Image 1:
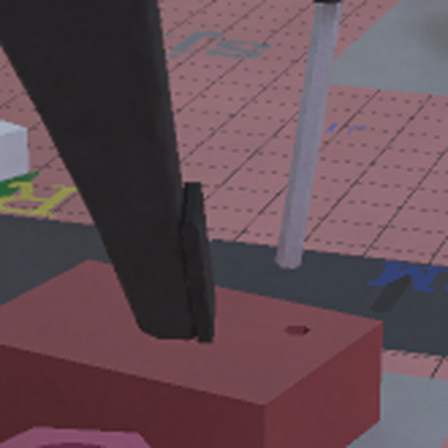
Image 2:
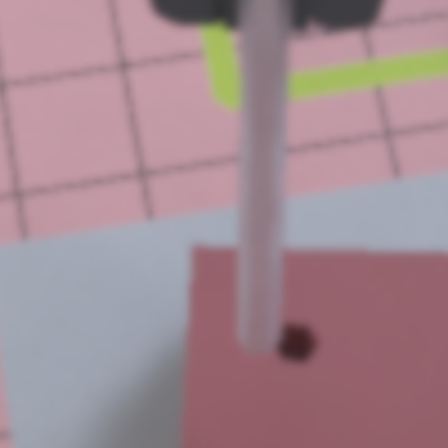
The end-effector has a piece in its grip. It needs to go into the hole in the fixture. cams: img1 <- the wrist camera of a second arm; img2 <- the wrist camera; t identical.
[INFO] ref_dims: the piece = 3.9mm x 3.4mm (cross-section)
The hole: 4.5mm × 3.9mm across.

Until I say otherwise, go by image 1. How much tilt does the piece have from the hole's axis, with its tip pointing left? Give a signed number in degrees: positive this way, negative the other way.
8
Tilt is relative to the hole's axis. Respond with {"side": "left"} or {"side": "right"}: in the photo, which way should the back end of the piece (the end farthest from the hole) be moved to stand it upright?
{"side": "left"}
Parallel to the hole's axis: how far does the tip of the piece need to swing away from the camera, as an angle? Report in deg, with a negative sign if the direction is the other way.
-5
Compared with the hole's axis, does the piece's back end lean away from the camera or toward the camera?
Toward
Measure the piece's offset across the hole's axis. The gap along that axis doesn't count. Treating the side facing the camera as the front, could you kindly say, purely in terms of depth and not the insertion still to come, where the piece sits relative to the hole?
Behind it
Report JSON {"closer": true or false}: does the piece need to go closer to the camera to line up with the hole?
{"closer": true}
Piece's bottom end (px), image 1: x=287, y=264
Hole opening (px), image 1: x=296, y=330
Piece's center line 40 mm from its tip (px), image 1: x=327, y=17
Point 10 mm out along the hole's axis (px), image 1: x=297, y=269
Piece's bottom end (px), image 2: x=258, y=338
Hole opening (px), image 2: x=296, y=342
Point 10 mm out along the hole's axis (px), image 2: x=296, y=299
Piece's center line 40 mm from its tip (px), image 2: x=264, y=67
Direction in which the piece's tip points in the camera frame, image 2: [-0.03, 0.56, 0.82]
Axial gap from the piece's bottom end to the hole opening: 9.1 mm
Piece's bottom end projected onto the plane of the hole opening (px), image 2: x=259, y=376
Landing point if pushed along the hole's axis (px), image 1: x=286, y=319
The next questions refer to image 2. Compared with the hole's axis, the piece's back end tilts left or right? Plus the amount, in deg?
Right, 1°
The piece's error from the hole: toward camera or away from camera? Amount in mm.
Toward camera, 3.4 mm.
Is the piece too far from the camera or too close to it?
Too close to the camera, by 3.4 mm.
